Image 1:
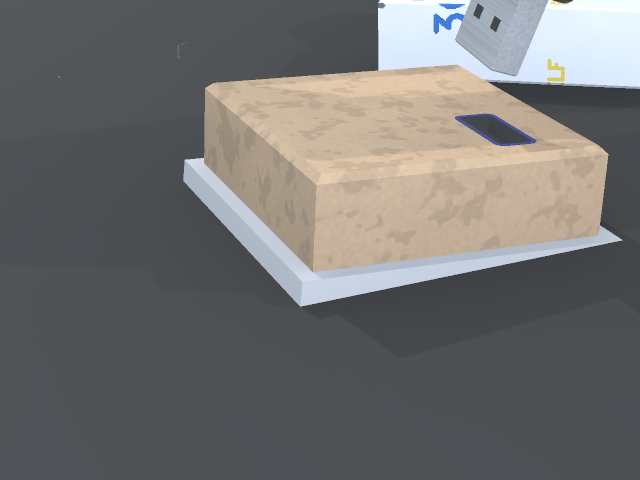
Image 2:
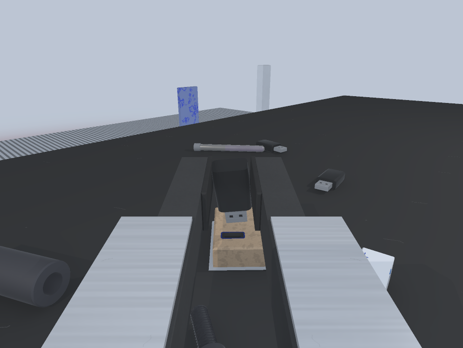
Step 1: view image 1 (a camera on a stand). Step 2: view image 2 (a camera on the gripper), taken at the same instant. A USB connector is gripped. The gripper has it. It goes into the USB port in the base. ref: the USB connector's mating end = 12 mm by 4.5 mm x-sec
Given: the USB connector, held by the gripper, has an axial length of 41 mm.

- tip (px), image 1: [484, 58]
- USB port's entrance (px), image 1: [494, 129]
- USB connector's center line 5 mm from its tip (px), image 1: [498, 25]
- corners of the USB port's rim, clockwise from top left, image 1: [458, 117], [489, 115], [532, 141], [500, 144]
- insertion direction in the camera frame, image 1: [-0.04, 0.92, 0.38]
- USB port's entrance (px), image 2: [232, 235]
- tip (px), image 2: [236, 219]
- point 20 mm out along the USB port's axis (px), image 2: [232, 205]
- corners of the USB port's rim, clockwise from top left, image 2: [222, 232], [243, 232], [243, 237], [222, 237]
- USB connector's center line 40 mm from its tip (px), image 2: [229, 166]
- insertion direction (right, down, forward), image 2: [0.00, 0.91, 0.42]
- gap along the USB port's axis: 9.9 mm
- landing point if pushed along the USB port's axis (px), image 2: [236, 233]
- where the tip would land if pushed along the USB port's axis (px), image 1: [479, 125]

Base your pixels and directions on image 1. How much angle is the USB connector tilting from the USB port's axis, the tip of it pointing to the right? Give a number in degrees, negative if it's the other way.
-17

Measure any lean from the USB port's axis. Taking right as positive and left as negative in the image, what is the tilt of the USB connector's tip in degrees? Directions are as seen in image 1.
-17°

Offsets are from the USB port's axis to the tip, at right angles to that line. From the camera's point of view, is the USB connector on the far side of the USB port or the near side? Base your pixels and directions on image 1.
The far side

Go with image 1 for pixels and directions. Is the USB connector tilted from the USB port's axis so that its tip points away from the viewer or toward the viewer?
toward

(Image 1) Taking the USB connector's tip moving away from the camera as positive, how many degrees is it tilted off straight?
-3°
